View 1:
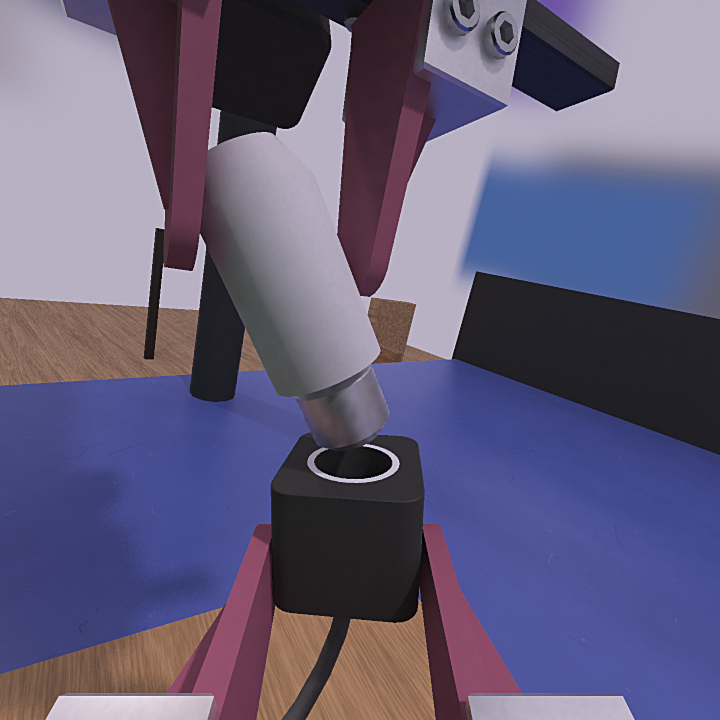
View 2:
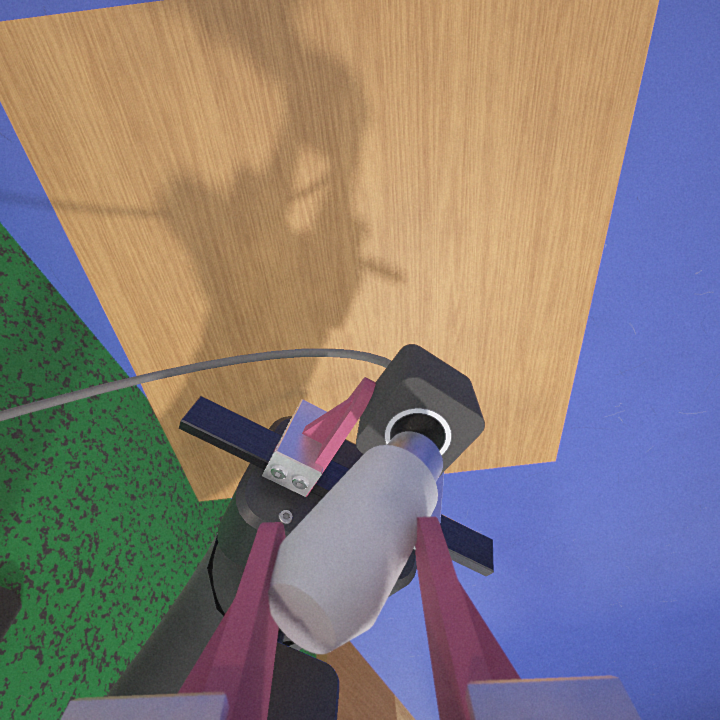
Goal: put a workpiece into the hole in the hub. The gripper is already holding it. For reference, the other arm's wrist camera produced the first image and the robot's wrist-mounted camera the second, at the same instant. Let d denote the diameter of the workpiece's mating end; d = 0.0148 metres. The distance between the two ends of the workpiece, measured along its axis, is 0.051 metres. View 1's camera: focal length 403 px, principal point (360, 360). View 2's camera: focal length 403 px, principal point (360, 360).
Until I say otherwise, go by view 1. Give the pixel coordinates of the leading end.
(356, 434)

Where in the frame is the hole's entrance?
(353, 460)

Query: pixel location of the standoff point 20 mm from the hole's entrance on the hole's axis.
(355, 358)

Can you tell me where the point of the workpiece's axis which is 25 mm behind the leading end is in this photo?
(303, 310)

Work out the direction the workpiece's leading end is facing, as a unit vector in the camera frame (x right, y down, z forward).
[0.36, 0.89, 0.29]

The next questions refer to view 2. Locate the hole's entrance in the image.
(417, 436)

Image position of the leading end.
(417, 453)

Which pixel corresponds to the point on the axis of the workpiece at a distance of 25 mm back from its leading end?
(374, 513)

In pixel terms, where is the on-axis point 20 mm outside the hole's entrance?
(420, 488)

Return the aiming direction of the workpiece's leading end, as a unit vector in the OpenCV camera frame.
[0.47, -0.31, 0.83]

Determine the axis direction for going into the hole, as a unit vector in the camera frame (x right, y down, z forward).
[0.09, -0.42, 0.90]

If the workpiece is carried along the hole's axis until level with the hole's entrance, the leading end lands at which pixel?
(416, 440)

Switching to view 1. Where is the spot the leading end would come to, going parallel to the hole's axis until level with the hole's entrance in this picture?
(355, 463)

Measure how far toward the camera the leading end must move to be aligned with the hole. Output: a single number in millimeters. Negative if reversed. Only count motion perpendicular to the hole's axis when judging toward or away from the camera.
-1

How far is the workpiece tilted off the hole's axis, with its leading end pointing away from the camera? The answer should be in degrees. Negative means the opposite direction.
7

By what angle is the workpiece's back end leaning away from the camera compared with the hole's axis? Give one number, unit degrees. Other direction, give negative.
-7

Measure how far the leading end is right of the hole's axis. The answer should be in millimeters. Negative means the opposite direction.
0

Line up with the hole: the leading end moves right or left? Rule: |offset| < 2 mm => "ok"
ok
